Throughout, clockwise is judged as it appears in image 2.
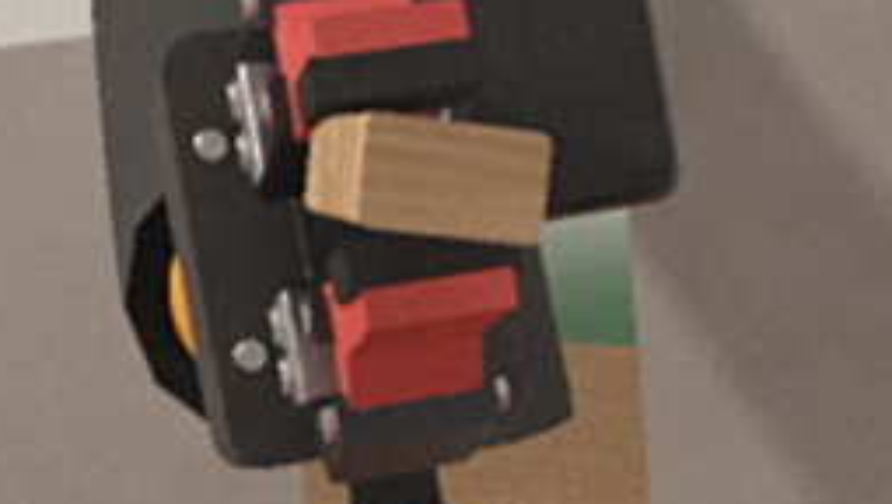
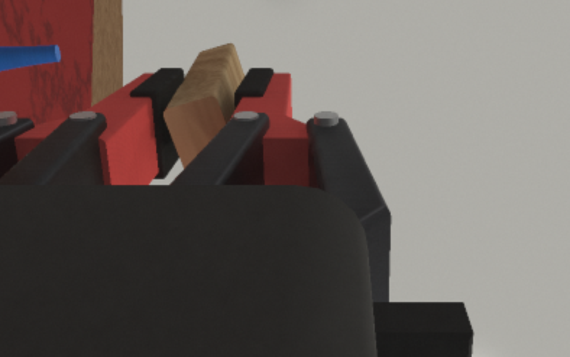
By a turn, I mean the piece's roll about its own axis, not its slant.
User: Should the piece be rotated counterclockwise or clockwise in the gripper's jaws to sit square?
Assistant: Clockwise

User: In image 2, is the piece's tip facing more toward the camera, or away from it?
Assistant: Away

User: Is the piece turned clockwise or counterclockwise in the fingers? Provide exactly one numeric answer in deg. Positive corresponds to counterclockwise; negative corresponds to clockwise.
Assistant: 15.6
